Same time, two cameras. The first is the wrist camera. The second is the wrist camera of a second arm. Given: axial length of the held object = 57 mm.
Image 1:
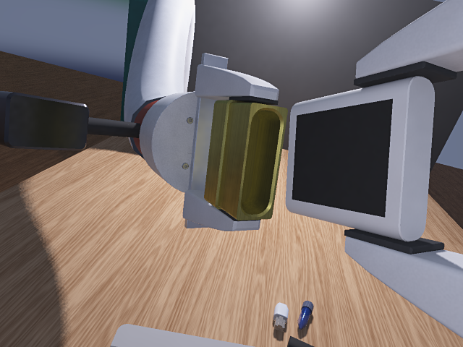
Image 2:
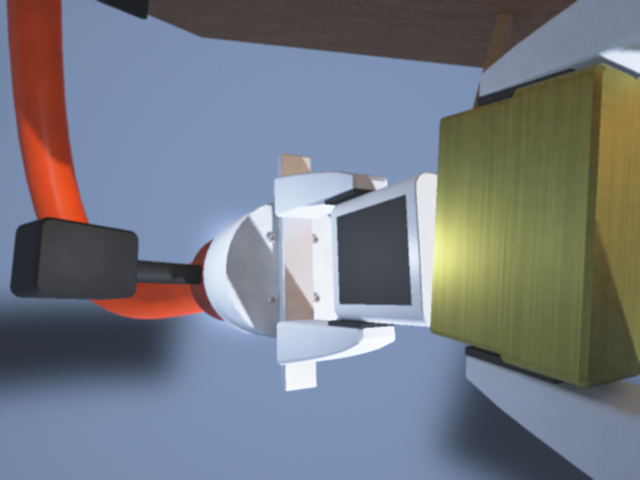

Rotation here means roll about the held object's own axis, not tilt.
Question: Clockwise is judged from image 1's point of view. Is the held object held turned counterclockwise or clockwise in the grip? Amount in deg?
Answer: 0.0°

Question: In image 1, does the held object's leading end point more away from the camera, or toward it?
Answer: Away

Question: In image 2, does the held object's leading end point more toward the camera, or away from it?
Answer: Toward
